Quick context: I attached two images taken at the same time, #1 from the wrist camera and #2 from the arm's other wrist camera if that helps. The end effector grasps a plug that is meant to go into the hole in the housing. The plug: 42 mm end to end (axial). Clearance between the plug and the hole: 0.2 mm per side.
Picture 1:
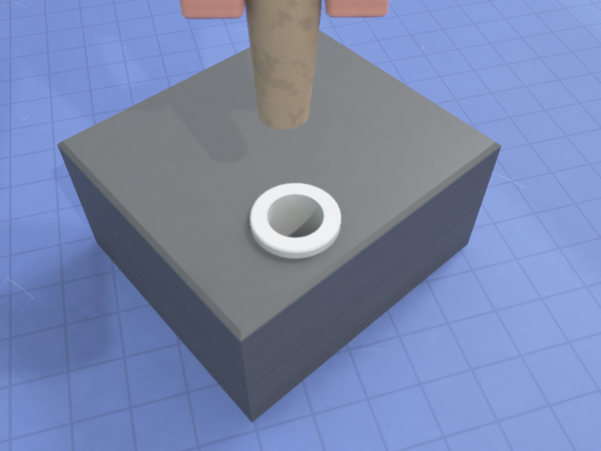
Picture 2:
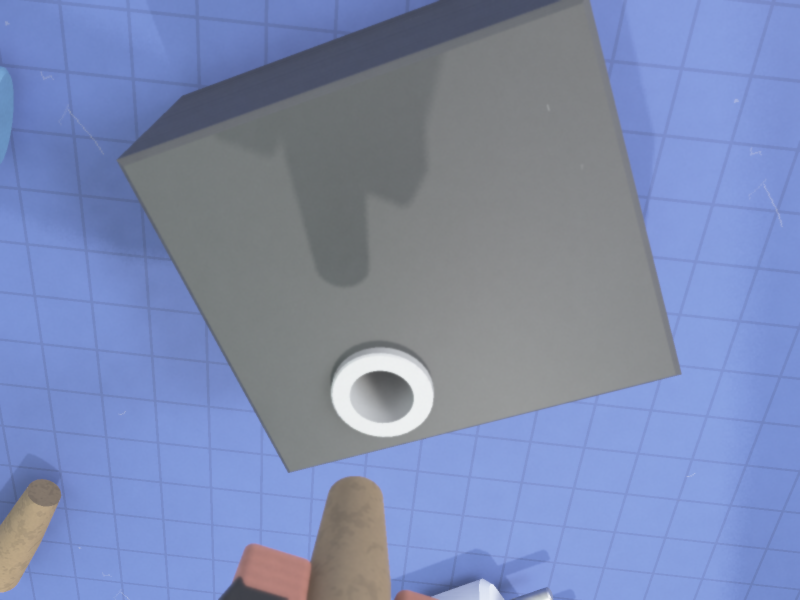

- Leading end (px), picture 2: [355, 499]
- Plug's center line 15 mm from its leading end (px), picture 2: [350, 557]
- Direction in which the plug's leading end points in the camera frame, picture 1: [-0.02, 0.72, 0.69]
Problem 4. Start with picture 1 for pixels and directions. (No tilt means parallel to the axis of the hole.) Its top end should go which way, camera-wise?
Toward the camera.
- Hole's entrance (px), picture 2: [381, 397]
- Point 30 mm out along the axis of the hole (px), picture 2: [368, 497]
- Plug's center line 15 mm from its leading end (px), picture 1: [283, 44]
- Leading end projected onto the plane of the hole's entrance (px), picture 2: [371, 395]
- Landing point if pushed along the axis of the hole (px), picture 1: [285, 216]
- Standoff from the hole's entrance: 31.0 mm
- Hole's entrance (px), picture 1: [295, 215]
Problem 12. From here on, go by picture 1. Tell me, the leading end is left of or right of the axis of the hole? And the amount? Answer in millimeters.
2.3 mm left
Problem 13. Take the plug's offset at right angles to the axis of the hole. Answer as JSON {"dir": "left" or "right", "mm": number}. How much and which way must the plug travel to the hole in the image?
{"dir": "right", "mm": 2.3}
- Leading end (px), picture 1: [283, 114]
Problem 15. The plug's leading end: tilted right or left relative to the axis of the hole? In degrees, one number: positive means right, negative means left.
-1
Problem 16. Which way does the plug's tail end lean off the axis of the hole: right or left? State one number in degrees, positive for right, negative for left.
1
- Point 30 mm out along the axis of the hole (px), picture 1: [295, 117]
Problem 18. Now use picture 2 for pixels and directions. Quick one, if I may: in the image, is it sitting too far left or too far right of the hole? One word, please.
left
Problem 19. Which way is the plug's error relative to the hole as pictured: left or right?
Left
